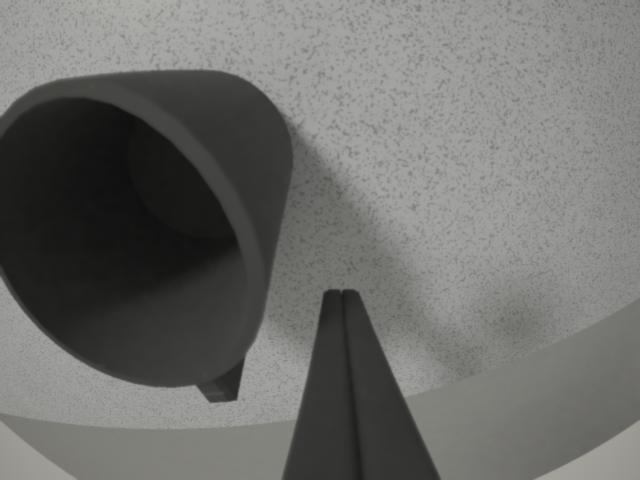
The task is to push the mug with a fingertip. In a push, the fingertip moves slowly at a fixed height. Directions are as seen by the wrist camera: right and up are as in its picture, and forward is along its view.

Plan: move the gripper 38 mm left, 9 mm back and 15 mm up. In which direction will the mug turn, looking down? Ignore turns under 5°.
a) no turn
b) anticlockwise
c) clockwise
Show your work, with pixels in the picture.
The push goes from (340, 293) to (224, 248).
In the picture, it goes mostly left.
The center of mass is at (176, 204). Projected to the push's height, it's at (159, 222).
The push's line passes through the center of mass.
Pushing left, through the center of mass, slides it with almost no turn.
Answer: a

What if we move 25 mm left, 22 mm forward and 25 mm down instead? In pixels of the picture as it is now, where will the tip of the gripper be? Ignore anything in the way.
(276, 343)

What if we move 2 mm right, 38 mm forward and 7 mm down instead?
(340, 294)
